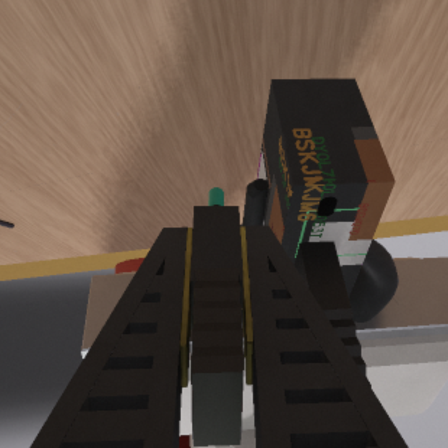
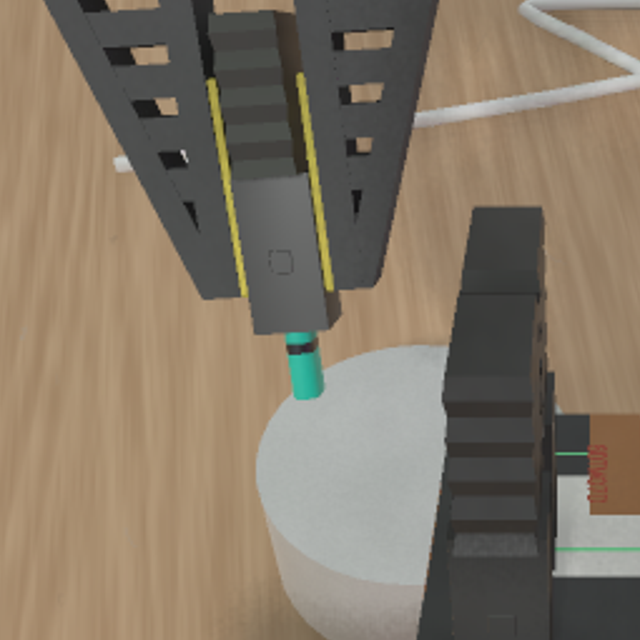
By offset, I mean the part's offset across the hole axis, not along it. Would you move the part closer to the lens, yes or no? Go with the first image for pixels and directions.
No

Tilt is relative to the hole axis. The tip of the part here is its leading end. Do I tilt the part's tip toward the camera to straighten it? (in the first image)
Yes.

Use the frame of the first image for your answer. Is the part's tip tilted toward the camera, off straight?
No.

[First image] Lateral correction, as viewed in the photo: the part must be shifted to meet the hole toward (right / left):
Right
